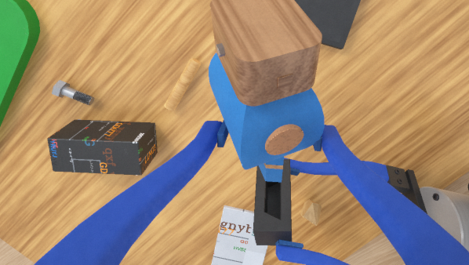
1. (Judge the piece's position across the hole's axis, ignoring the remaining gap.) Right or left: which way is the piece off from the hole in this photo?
It's off to the left.

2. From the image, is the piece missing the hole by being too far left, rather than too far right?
Yes

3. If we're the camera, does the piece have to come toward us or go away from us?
away from us

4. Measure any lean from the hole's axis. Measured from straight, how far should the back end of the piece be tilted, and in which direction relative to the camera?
2.6°, away from the camera

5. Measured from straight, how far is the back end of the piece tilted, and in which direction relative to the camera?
2.6°, toward the camera

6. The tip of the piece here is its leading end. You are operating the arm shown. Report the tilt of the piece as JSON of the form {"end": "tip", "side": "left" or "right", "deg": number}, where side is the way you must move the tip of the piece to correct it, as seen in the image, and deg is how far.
{"end": "tip", "side": "right", "deg": 4.3}

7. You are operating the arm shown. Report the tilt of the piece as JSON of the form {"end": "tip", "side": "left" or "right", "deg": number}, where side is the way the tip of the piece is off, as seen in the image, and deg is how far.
{"end": "tip", "side": "left", "deg": 4.3}

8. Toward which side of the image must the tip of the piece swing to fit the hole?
Right

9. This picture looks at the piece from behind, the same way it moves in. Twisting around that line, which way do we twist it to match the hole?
Clockwise.

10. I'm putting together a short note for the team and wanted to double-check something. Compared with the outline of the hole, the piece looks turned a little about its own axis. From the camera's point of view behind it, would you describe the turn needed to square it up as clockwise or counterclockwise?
Clockwise
